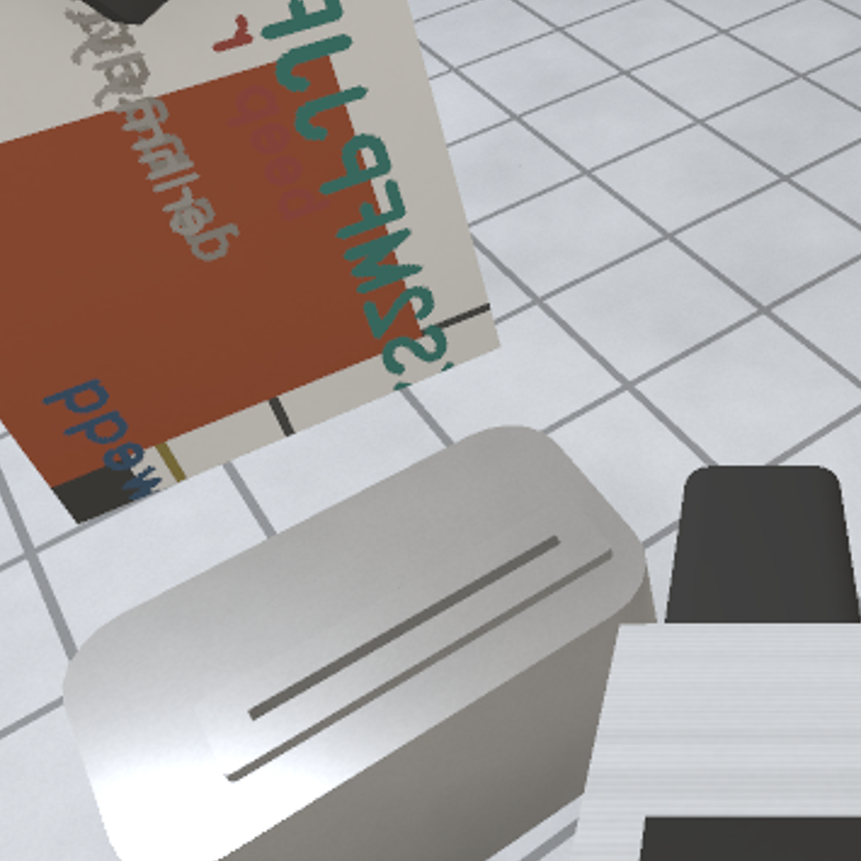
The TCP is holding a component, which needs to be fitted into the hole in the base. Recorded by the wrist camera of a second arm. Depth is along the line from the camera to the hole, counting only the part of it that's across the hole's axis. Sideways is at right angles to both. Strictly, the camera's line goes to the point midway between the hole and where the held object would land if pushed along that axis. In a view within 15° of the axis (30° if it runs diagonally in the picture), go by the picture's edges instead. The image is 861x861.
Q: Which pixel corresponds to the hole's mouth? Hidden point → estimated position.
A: (413, 622)
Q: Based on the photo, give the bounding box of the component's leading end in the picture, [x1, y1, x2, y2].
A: [89, 348, 491, 520]
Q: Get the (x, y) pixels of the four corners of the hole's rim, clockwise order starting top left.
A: (247, 710), (554, 535), (561, 543), (252, 721)
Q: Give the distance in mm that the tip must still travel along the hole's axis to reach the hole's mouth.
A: 54.9 mm
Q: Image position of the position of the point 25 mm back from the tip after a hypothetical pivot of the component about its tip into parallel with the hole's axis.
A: (230, 274)
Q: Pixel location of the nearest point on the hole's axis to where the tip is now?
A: (307, 386)
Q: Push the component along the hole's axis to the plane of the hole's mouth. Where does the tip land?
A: (413, 663)
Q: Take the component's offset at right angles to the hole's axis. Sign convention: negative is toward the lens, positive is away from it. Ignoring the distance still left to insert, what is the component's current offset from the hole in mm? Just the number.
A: -7.6
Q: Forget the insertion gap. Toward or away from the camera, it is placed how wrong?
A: Too much toward the camera
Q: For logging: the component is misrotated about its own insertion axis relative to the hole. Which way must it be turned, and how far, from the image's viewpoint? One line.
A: counterclockwise 4 degrees
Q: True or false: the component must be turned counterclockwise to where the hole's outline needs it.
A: True
